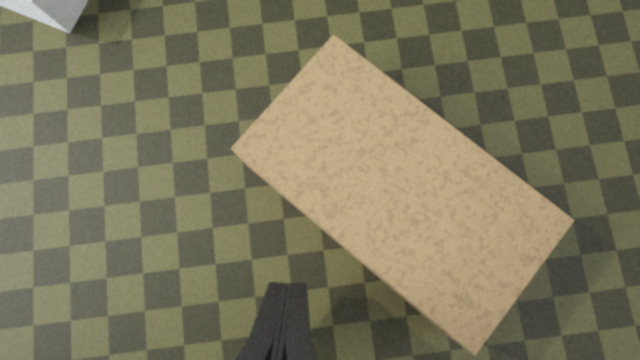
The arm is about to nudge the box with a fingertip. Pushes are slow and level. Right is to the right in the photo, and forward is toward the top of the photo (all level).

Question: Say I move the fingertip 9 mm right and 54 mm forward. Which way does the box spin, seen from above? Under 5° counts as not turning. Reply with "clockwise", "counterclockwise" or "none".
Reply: clockwise

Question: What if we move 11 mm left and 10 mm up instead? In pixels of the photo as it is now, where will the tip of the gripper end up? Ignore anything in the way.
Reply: (246, 318)

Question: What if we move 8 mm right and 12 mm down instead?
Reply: (316, 305)
